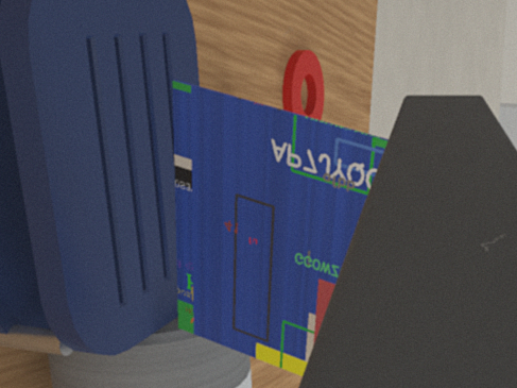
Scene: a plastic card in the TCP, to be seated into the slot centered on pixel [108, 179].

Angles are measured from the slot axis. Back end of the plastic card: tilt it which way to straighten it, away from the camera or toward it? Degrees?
Away from the camera, 5°

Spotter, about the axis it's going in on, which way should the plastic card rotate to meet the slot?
Clockwise

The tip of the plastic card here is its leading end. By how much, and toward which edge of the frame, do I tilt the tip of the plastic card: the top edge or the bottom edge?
11° toward the bottom edge

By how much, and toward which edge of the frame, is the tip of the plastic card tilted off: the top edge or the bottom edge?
11° toward the top edge

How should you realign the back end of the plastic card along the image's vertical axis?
Tilt it up

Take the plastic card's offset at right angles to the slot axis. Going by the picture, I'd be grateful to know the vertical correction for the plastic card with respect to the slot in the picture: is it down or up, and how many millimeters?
Up, 5.7 mm

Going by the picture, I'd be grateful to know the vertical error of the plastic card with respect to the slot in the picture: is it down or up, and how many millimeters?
Down, 5.7 mm

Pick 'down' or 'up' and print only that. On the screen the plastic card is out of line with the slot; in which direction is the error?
down
